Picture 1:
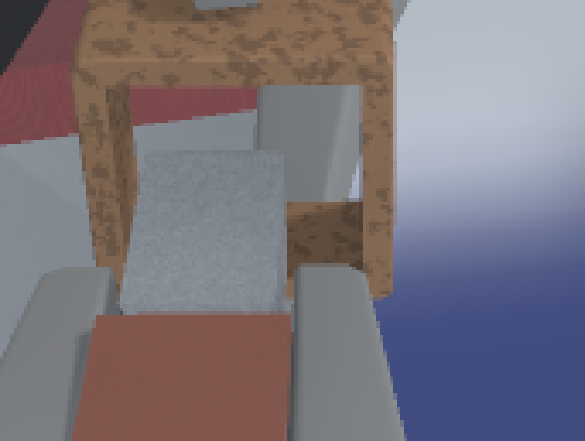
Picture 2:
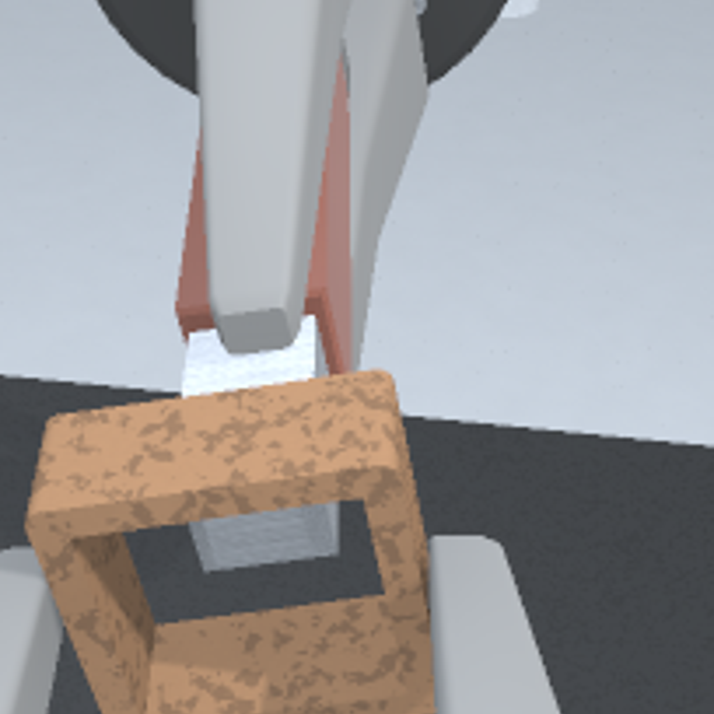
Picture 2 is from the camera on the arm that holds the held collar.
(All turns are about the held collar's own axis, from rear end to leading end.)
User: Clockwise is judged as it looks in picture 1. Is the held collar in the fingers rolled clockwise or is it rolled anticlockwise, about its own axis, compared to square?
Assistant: Clockwise
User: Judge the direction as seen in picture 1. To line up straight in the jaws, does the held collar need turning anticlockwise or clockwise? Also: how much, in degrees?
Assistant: 8° anticlockwise
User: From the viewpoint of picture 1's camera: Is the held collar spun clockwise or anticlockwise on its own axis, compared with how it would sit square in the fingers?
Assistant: Clockwise
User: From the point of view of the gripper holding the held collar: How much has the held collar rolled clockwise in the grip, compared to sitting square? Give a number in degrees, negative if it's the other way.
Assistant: -8
